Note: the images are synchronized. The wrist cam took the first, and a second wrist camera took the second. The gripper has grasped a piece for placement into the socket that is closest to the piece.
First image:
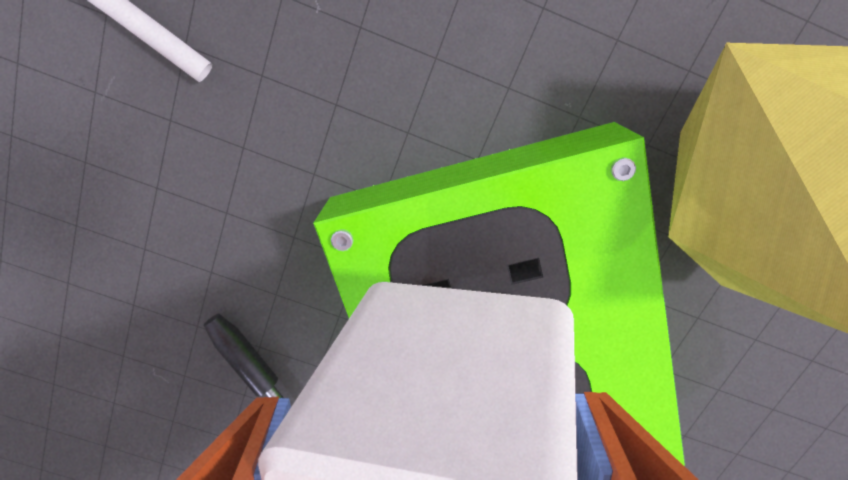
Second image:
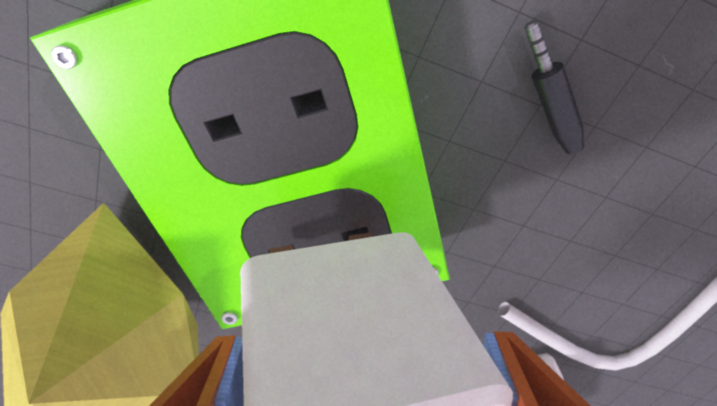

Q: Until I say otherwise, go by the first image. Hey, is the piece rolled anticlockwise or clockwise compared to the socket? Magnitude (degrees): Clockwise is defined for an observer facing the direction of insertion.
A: Clockwise, 14°

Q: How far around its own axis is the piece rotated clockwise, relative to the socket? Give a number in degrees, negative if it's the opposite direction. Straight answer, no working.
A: 14

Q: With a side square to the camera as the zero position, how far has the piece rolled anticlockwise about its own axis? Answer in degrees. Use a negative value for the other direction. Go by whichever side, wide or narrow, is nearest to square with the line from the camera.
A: 13

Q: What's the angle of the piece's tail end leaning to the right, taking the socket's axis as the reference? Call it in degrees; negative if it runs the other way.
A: -13

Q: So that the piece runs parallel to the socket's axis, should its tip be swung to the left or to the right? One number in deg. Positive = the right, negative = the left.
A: -13

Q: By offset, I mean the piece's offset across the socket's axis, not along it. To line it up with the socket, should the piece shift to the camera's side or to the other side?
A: the camera's side

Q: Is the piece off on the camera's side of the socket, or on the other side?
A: the other side

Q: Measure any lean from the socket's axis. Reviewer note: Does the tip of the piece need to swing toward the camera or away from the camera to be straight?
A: The tip needs to swing 2° away from the camera.

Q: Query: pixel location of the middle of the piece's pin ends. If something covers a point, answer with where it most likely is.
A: (477, 297)

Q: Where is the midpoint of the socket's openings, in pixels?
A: (480, 281)

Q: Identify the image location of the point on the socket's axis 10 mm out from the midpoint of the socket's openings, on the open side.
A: (483, 301)

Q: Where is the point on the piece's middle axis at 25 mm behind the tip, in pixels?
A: (458, 363)

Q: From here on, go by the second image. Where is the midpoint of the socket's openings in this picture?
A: (319, 245)

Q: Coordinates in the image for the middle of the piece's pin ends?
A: (321, 245)

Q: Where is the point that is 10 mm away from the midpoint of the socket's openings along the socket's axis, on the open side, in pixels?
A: (318, 269)

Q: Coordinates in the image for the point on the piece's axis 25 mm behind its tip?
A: (339, 305)

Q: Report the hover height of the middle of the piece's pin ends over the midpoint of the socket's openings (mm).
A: 3.2 mm

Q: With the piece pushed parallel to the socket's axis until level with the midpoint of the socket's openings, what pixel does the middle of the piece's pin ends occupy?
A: (321, 238)

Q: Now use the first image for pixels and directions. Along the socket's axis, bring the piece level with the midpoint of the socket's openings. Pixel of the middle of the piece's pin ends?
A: (476, 291)
